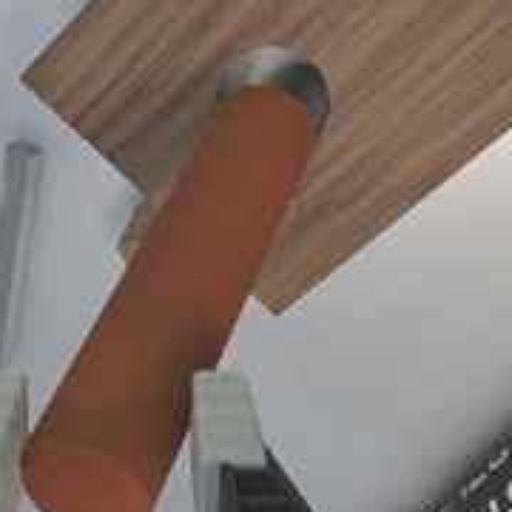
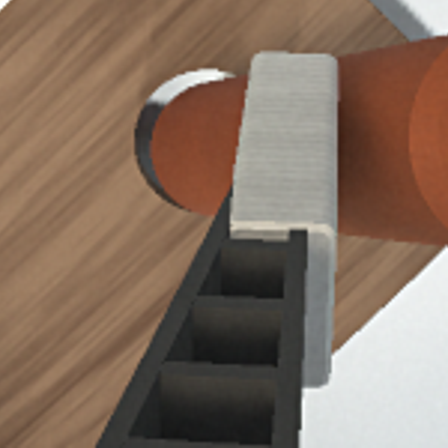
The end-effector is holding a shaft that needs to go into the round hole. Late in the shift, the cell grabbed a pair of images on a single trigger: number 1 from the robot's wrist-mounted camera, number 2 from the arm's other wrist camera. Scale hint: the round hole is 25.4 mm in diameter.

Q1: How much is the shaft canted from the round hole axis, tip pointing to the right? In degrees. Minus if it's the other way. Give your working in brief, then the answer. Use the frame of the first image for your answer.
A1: Tip at (267, 125)
50 mm back along its center line: (192, 274)
If it were straight, that would be at (264, 225)
The difference has a component of 73.1 px to the left
At about 5.6 px/mm, that's 73.1 / 5.6 = 13.1 mm
Its rear end leans asin(13.1 / 50) = 15° that way, so its tip points to the right
So: 15
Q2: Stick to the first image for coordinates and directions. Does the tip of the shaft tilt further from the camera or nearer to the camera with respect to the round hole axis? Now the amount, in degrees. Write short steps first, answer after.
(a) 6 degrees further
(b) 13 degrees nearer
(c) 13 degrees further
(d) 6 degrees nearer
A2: Tip at (267, 125)
50 mm back along its center line: (192, 274)
If it were straight, that would be at (264, 225)
The difference has a component of 57.4 px further from the camera
At about 5.02 px/mm, that's 57.4 / 5.02 = 11.4 mm
Its rear end leans asin(11.4 / 50) = 13° that way, so its tip points nearer to the camera
So: b
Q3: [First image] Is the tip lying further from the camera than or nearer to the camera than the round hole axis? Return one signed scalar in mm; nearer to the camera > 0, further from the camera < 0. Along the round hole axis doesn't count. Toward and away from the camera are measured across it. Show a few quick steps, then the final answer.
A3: The first image: tip at (267, 125), round hole at (271, 104)
The second image: tip at (214, 148), round hole at (208, 143)
Let g be the gap along the axis, d the offset away from the first image's camera, and s the offset to the right in the first image
s ≈ -0.8 mm
In the first image it looks 4.5 mm out along the axis: 0.32 g + 0.95 d = 4.5
In the second image it looks 1.0 mm out along the axis: 0.23 g - 0.97 d - 0.06 s = 1.0
Solving: g = 10.0 mm, d = 1.4 mm
So: -1.4
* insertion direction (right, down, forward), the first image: [0.09, -0.52, 0.85]
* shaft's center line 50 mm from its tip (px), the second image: (323, 146)
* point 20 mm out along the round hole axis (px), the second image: (210, 172)
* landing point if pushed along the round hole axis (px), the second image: (213, 135)
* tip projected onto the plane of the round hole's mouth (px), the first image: (268, 110)
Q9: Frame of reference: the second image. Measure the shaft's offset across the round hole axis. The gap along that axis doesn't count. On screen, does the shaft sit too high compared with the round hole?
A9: Yes
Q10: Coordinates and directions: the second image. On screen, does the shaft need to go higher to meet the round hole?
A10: No
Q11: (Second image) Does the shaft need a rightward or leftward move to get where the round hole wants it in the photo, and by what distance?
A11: Leftward, 0.8 mm
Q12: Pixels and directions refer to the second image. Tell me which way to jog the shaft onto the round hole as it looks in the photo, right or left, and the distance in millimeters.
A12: Left, 0.8 millimeters
